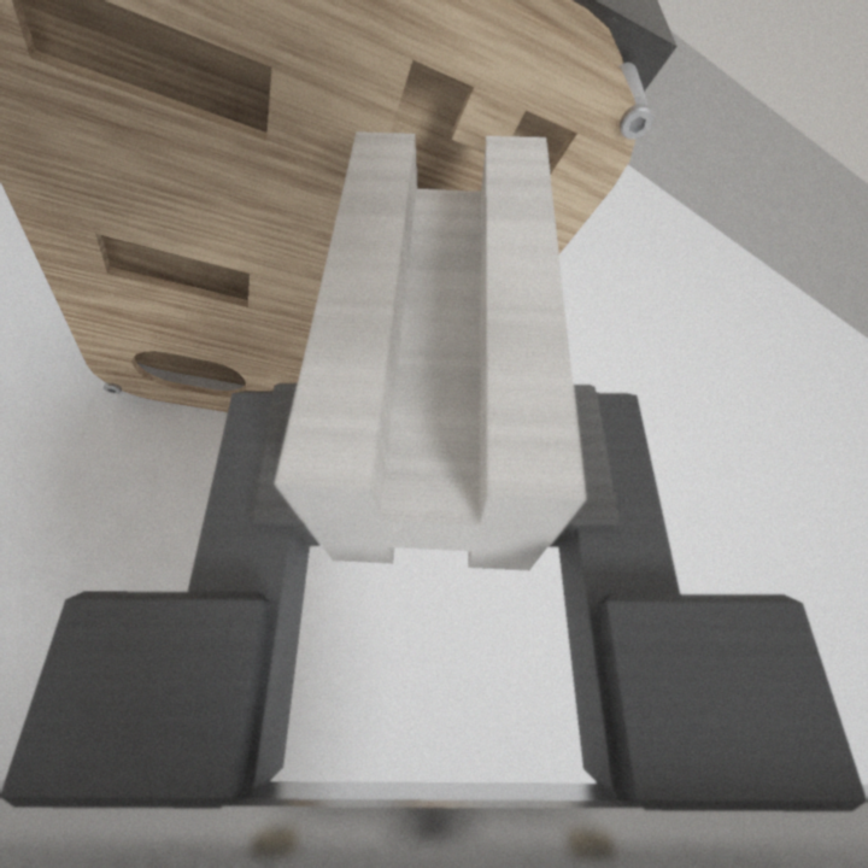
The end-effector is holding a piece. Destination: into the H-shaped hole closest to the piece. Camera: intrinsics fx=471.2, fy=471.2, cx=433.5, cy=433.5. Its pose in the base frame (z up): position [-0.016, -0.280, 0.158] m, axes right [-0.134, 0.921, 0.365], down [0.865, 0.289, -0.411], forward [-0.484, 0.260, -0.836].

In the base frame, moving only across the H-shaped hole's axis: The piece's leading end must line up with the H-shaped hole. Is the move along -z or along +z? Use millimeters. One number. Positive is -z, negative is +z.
-0.9

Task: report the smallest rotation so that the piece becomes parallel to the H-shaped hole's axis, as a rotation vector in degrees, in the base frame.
[0, 1, 3]

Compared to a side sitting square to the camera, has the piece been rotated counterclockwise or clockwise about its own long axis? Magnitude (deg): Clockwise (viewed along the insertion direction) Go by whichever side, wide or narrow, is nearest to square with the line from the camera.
1° counterclockwise

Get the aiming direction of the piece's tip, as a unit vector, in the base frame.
[-1.00, -0.08, -0.03]

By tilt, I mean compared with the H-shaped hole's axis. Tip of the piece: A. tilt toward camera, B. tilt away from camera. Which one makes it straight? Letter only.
A

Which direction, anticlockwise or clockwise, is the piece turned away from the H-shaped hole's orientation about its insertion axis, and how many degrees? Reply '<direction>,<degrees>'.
anticlockwise,21

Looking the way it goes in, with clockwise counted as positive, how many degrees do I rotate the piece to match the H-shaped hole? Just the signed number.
+21

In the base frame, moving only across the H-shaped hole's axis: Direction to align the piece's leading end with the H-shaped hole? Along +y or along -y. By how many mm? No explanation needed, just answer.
2.8 mm +y

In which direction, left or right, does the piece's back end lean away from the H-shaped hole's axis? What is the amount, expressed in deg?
3° left

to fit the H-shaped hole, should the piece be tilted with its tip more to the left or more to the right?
left

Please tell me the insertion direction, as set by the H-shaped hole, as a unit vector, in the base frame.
[-0.99, -0.14, 0.00]

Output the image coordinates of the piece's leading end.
(448, 218)

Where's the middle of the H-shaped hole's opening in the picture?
(462, 179)

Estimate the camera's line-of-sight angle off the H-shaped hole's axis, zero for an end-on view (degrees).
35

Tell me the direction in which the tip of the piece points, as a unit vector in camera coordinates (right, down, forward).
[0.05, -0.87, 0.48]

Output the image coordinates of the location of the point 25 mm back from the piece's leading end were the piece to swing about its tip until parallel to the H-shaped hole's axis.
(449, 322)

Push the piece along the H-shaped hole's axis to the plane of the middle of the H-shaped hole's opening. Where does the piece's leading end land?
(447, 178)
